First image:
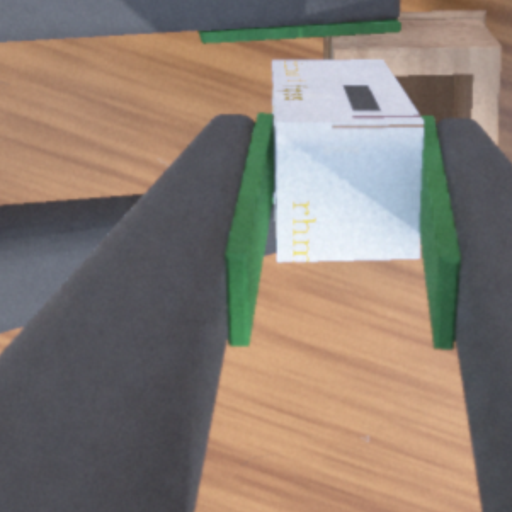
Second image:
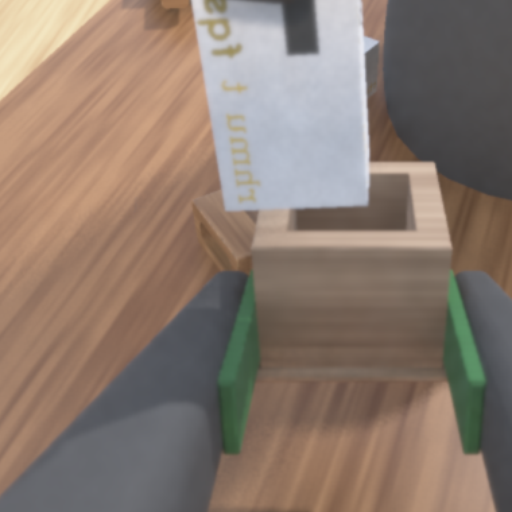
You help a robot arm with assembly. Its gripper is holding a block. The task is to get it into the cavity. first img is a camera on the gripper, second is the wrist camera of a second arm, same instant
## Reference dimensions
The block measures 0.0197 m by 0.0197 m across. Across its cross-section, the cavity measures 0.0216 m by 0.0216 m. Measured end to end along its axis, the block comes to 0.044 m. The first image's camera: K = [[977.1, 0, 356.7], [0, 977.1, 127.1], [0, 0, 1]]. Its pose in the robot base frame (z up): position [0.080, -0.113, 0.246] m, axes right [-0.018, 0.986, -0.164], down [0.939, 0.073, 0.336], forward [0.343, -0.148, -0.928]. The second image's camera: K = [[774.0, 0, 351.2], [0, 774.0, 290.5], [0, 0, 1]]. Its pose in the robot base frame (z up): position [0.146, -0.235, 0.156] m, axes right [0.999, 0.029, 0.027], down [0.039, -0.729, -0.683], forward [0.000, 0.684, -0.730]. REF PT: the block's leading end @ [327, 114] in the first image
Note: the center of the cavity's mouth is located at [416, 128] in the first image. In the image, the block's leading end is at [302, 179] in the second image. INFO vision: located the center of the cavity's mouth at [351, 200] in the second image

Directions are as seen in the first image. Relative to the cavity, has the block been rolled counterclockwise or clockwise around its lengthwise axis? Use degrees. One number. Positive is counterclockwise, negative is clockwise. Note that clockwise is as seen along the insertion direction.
-2
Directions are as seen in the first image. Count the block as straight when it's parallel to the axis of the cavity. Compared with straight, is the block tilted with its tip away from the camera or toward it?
It's tilted with its tip away from the camera.
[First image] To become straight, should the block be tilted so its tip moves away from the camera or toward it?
It should be tilted so its tip moves toward the camera.
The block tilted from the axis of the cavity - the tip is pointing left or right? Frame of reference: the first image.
Left
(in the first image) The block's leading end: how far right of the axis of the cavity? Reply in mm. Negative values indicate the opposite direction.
-15.8
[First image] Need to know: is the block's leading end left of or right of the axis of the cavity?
Left
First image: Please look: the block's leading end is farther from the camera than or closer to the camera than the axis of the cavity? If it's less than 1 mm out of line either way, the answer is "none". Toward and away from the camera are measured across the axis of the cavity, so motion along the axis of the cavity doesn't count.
Closer
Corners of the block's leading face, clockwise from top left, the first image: [271, 60], [383, 59], [380, 166], [272, 167]
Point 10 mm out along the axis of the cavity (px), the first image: [422, 145]
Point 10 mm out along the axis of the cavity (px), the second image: [351, 147]
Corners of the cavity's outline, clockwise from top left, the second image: [294, 173], [408, 173], [416, 230], [286, 230]
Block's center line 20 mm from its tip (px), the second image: [288, 42]
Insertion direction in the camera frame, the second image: [0.00, 0.82, 0.57]
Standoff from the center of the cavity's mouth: 12.8 mm
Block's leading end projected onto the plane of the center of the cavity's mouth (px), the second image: [305, 252]
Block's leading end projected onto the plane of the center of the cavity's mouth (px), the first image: [325, 94]
